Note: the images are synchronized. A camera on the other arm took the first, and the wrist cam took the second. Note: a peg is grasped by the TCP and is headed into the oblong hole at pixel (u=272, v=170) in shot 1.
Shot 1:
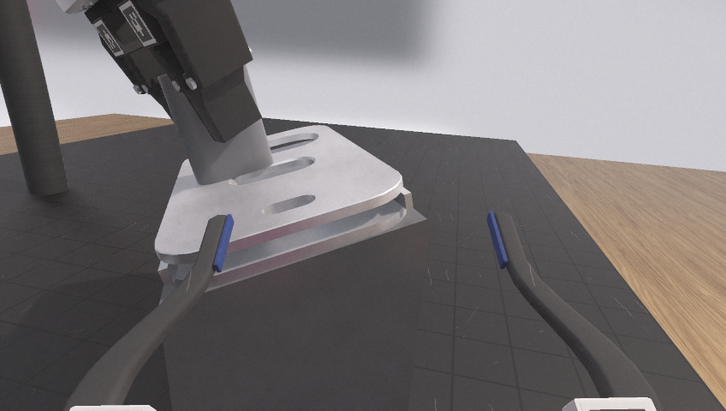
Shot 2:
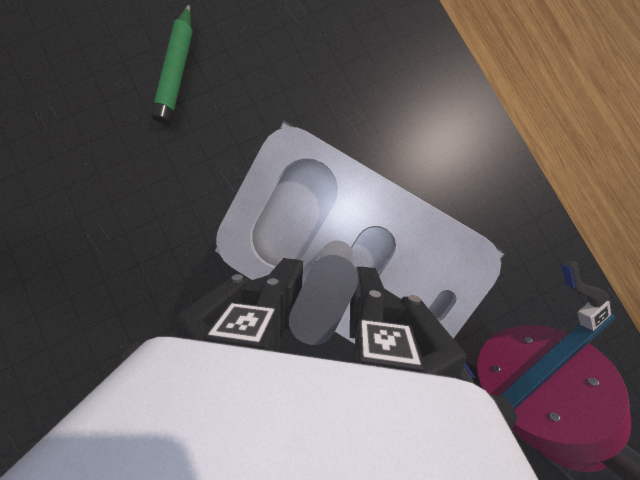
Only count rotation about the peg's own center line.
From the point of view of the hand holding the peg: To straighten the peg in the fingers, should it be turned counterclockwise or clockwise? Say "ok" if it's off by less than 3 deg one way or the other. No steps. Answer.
Counterclockwise

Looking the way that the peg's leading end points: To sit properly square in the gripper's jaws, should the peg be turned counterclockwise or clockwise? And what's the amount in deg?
20 deg counterclockwise
